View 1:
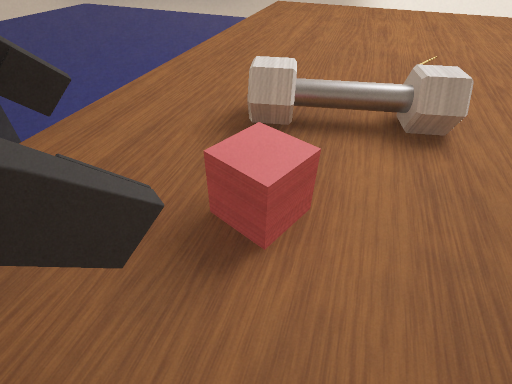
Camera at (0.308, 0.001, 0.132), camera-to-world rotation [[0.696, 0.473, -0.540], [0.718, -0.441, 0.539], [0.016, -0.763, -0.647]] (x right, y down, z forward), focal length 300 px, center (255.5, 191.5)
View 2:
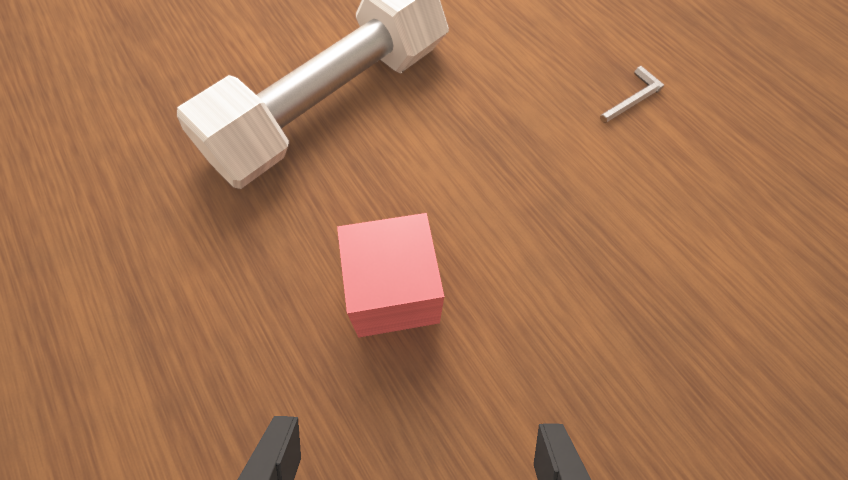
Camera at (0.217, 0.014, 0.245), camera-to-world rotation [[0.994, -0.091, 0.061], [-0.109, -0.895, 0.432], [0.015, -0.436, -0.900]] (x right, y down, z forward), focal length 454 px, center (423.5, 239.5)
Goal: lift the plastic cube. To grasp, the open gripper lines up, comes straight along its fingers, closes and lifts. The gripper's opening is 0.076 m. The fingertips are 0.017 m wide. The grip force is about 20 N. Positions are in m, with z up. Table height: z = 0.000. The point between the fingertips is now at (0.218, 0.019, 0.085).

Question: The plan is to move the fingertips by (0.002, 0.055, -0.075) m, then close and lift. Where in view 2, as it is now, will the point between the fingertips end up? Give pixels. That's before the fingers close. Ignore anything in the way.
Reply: (411, 330)

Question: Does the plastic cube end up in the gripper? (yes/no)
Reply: no
